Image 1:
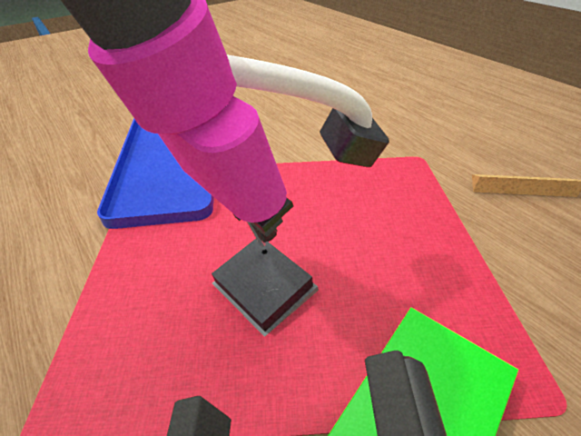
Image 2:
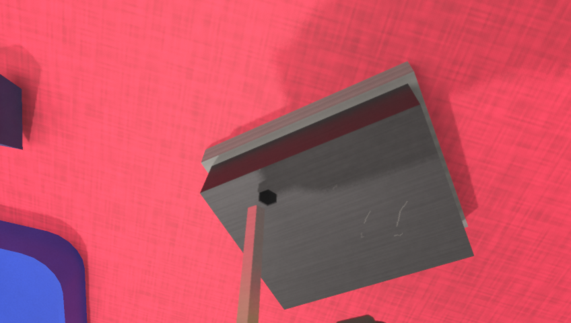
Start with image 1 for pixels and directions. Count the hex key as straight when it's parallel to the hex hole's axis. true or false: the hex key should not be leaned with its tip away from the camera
true

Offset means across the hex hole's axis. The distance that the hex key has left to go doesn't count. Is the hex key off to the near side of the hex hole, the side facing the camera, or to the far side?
far

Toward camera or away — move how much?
2.5 mm toward the camera.

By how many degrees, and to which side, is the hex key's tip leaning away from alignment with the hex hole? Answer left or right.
8 degrees, right

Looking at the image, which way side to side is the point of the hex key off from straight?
Right
